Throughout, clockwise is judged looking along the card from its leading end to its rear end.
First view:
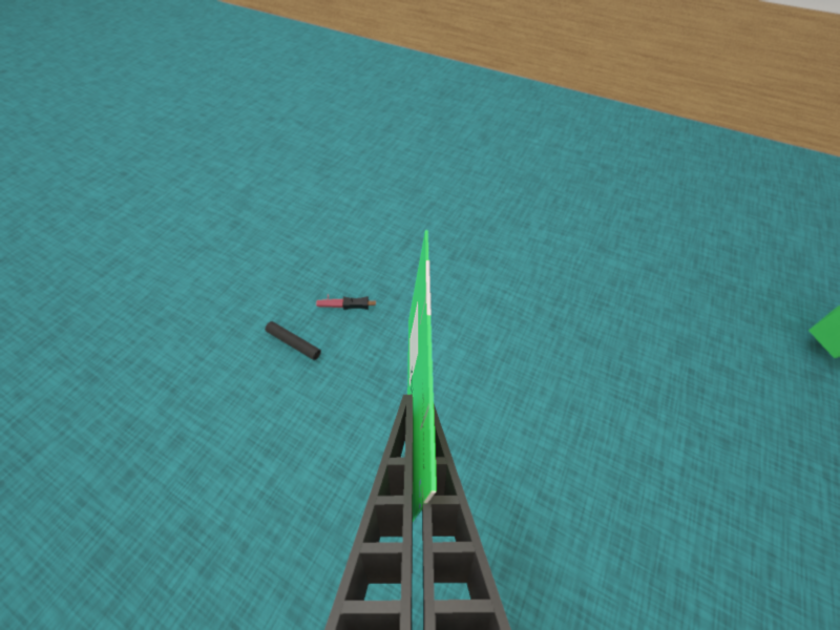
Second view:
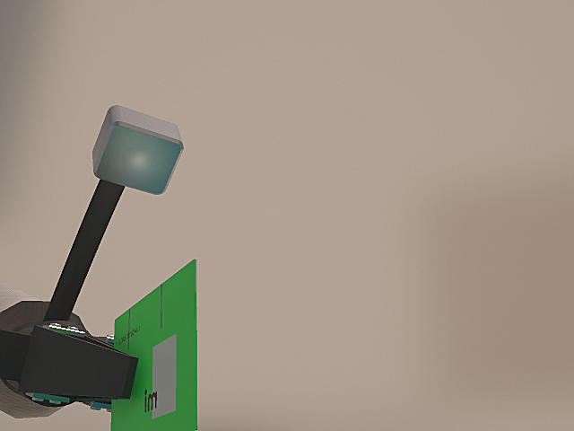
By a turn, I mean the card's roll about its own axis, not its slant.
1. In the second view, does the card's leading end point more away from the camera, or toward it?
toward
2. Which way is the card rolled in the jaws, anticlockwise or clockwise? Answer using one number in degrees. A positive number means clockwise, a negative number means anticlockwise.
-7
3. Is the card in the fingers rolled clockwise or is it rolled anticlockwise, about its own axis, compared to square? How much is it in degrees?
anticlockwise, 7°
